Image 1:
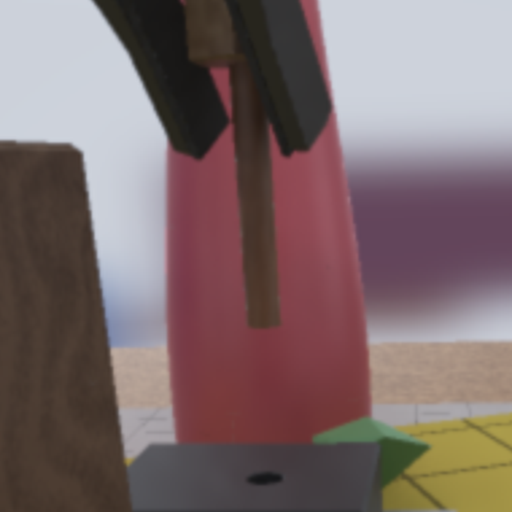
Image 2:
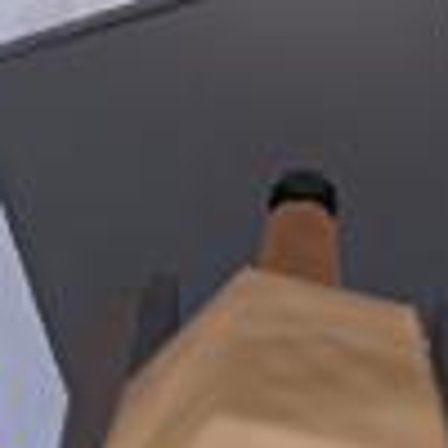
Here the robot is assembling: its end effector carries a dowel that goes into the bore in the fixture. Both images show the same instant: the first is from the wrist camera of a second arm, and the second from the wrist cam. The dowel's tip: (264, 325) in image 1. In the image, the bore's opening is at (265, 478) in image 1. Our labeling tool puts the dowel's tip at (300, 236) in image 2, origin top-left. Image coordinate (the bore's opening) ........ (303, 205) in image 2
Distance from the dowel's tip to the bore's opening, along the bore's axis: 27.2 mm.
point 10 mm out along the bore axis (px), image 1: (261, 425)
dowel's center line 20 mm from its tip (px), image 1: (256, 205)
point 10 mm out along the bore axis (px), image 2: (302, 229)
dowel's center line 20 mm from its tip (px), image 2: (297, 309)
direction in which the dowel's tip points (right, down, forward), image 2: [0.09, -0.32, 0.94]
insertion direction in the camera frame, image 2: [0.09, -0.32, 0.94]
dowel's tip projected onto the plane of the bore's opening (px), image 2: (305, 168)
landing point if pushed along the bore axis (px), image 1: (274, 471)
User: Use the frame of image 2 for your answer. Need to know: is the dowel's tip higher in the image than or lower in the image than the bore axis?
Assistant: higher
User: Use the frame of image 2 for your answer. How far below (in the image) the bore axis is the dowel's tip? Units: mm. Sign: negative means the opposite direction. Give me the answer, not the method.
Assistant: -3.7
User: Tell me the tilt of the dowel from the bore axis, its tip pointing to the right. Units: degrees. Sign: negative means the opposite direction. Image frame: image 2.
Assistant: 0
